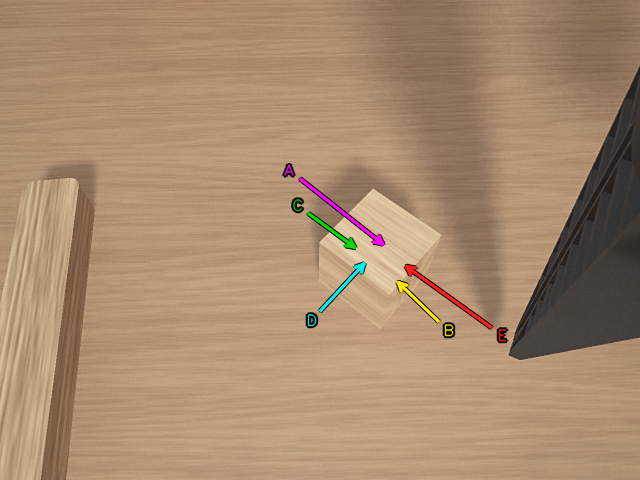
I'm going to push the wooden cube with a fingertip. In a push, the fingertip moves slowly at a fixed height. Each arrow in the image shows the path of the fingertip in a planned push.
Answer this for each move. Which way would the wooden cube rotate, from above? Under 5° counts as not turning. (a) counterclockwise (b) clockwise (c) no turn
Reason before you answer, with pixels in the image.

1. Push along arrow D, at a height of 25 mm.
Center of mass: (376, 259)
Path: (320, 310) to (363, 264)
The line of the push goes through the center of mass.
That leaves almost no lever to turn it.
Answer: c
